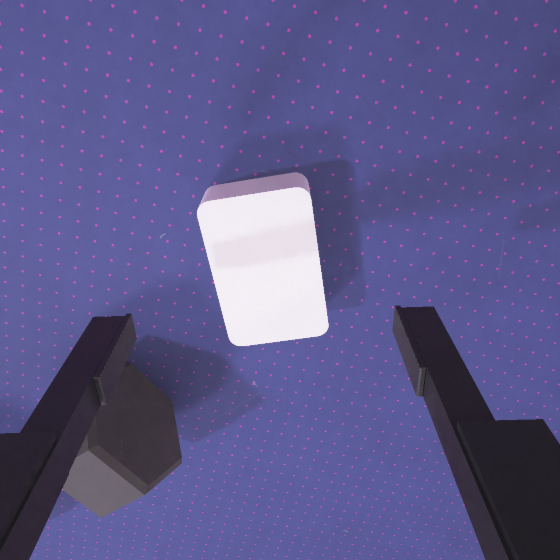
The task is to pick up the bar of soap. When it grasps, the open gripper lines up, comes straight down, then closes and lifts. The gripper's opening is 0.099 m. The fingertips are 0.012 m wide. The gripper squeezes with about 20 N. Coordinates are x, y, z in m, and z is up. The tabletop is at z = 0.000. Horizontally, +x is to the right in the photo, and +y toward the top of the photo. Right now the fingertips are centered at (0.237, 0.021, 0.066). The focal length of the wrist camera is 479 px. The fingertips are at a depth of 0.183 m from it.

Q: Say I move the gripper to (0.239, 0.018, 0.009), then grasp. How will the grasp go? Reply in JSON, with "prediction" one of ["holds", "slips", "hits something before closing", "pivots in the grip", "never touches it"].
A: {"prediction": "holds"}

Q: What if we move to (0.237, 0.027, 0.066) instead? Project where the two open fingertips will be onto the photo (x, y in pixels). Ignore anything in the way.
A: (132, 312) and (395, 304)

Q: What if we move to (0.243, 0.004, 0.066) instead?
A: (155, 361) and (403, 354)

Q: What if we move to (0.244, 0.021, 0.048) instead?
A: (163, 300) and (400, 293)

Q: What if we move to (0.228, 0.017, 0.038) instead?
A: (132, 296) and (358, 289)
